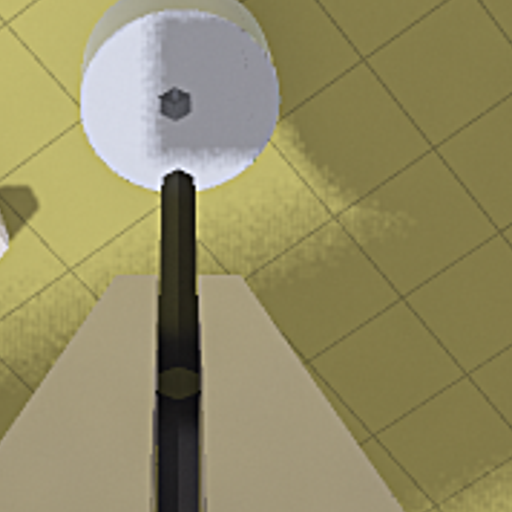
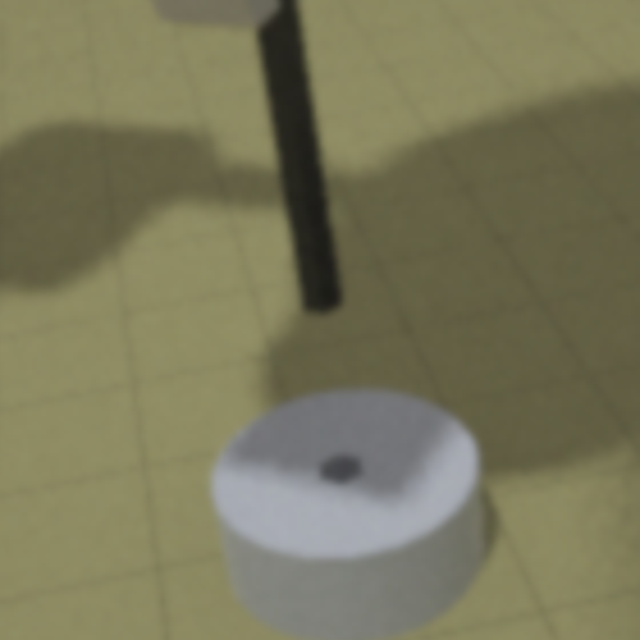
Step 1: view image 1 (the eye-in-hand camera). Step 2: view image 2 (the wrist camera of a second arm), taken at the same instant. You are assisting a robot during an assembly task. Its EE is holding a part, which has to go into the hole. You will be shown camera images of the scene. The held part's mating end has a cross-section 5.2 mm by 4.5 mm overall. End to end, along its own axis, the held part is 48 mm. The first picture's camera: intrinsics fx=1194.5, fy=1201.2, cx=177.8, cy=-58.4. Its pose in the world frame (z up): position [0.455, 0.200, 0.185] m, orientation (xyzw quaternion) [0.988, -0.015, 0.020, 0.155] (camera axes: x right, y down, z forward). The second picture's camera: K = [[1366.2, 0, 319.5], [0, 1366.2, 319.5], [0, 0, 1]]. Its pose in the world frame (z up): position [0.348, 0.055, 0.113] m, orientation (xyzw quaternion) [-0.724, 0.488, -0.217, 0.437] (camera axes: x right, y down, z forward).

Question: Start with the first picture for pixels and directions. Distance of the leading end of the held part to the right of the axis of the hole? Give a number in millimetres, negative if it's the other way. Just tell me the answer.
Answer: -1
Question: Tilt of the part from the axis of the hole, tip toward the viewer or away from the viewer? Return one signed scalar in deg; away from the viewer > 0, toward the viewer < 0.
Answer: 0.3
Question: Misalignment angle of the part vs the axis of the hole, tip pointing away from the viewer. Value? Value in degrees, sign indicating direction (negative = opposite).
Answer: 0.3
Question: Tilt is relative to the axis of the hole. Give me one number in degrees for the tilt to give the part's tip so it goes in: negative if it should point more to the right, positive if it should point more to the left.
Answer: +2.5°
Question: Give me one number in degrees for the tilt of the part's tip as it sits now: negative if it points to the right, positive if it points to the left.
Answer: -2.5°
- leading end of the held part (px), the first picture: (178, 183)
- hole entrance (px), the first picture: (175, 104)
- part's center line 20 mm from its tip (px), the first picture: (178, 265)
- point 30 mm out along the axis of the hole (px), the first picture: (184, 202)
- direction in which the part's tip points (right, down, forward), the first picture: [0.00, -0.31, 0.95]
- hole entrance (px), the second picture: (340, 469)
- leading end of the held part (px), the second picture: (323, 303)
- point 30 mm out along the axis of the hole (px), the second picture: (311, 247)
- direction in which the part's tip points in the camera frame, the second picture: [0.13, 0.82, 0.56]
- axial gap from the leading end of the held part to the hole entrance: 23 mm
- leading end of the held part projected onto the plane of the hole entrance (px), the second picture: (345, 473)
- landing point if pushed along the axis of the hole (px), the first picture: (171, 109)
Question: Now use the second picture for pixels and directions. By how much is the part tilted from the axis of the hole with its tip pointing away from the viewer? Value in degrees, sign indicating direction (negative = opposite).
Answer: 2.2
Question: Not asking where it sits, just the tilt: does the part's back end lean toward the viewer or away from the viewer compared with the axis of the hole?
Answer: toward
